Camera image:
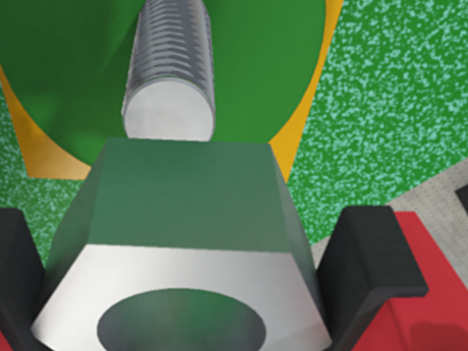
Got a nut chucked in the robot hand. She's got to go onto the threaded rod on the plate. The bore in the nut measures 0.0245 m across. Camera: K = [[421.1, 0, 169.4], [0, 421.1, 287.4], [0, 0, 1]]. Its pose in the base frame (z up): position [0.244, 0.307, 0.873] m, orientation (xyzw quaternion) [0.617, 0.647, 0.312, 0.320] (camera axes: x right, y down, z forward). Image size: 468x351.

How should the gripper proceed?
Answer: Move the nut 4 mm to the left and 6 mm further from the camera. Then slide it straight on.
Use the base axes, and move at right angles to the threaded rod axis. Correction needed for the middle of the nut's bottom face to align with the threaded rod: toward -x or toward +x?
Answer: +x
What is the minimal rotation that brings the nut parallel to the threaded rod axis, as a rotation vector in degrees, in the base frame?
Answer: [0, 0, 0]
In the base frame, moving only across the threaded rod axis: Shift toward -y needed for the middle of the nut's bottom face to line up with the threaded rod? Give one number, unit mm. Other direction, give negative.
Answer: +4
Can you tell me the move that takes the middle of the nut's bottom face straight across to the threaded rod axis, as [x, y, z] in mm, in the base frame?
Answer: [6.0, -3.6, 0.0]
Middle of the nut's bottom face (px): x=182, y=236
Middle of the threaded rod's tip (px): x=168, y=124
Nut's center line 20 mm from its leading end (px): x=180, y=336
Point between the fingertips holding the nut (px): x=180, y=266
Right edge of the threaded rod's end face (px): x=212, y=126
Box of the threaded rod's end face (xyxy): [125, 81, 212, 161]
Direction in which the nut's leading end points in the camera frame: [0.03, -0.80, 0.60]
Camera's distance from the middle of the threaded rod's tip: 11.2 cm
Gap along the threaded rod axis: 44 mm
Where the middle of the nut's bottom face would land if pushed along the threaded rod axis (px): x=184, y=102
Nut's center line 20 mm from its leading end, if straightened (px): x=180, y=336
